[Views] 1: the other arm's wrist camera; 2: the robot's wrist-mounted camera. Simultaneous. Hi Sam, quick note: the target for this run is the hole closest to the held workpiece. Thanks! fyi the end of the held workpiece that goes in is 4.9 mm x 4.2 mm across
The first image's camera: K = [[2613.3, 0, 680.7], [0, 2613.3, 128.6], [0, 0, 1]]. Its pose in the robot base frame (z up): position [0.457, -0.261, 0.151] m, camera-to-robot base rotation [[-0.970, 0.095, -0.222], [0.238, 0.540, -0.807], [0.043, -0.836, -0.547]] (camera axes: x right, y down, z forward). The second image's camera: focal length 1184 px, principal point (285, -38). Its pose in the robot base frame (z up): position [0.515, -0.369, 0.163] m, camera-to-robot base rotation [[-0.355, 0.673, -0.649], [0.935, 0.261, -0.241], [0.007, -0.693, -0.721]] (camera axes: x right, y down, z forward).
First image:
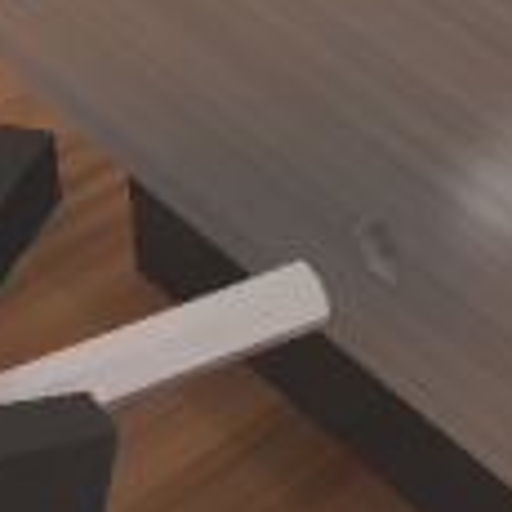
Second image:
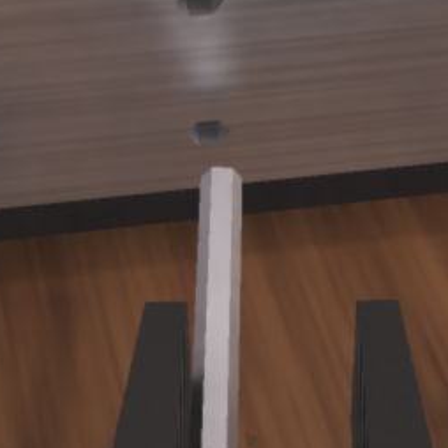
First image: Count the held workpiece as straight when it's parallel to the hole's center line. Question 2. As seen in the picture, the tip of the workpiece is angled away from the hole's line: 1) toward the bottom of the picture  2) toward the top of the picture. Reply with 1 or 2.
1
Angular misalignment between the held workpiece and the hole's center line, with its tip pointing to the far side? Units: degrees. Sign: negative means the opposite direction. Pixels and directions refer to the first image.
-6
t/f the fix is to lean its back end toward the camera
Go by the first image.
true
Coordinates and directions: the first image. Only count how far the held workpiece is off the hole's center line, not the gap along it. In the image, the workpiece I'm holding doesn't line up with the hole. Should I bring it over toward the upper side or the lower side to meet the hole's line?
upper
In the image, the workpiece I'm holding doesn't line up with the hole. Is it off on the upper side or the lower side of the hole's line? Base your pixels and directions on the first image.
lower
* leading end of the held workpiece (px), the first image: (314, 292)
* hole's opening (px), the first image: (378, 248)
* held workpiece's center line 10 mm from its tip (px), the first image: (179, 344)
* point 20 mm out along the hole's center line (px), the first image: (128, 361)
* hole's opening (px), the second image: (208, 132)
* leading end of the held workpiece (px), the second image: (221, 175)
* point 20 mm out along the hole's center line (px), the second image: (223, 280)
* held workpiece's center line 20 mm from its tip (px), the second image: (216, 335)
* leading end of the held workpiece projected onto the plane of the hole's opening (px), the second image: (217, 133)
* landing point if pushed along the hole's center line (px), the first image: (388, 259)
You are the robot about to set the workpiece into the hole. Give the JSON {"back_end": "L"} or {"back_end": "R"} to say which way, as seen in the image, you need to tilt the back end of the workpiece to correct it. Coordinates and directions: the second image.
{"back_end": "R"}
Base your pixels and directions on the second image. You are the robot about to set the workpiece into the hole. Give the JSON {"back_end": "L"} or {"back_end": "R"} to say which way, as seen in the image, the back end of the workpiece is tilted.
{"back_end": "L"}
